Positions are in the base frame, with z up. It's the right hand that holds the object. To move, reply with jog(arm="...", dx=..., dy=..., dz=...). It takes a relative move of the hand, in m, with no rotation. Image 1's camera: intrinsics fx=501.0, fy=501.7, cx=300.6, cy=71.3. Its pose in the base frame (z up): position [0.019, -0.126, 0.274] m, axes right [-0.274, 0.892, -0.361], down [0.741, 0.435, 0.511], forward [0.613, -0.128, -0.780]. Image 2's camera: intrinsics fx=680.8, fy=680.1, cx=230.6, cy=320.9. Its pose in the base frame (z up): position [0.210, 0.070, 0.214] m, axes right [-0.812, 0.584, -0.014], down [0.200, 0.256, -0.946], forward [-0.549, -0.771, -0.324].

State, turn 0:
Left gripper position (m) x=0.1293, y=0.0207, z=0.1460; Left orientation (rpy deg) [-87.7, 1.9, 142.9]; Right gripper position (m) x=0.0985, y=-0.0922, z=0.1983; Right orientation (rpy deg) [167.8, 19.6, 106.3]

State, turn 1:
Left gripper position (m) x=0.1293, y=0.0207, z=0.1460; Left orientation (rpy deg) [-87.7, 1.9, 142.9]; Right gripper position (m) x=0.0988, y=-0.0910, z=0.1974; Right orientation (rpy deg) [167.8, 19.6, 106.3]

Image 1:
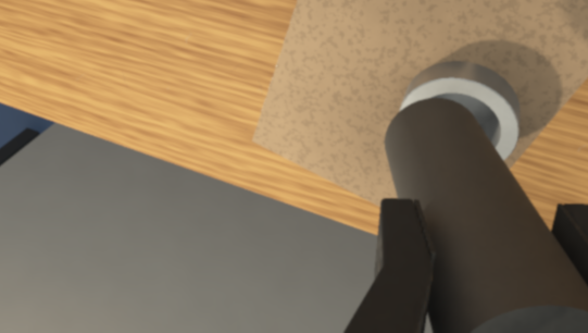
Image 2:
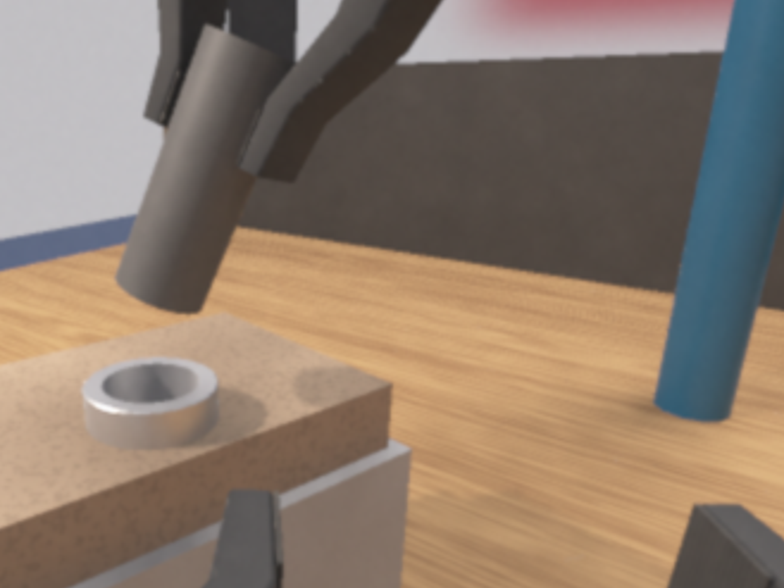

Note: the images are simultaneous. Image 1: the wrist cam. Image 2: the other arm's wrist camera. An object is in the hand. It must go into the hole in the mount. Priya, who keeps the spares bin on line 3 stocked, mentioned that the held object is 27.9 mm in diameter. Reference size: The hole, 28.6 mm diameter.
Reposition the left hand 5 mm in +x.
jog(arm="left", dx=0.0050, dy=0.0000, dz=0.0000)
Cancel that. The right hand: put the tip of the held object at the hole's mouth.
jog(arm="right", dx=0.0095, dy=0.0092, dz=-0.0237)
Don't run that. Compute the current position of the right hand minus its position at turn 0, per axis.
x=0.0003, y=0.0012, z=-0.0009
